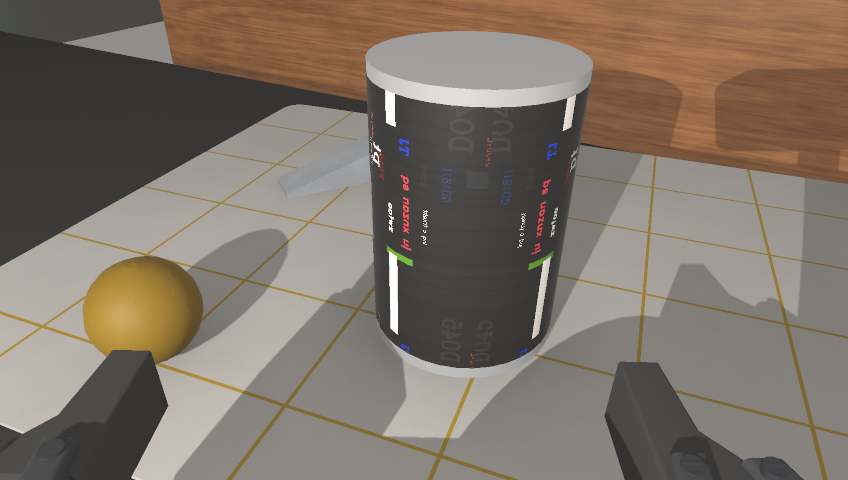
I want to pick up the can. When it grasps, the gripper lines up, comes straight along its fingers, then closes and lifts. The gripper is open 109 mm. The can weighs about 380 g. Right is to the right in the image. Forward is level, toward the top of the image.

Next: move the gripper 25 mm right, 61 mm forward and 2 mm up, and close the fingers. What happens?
It slips out as the fingers close.
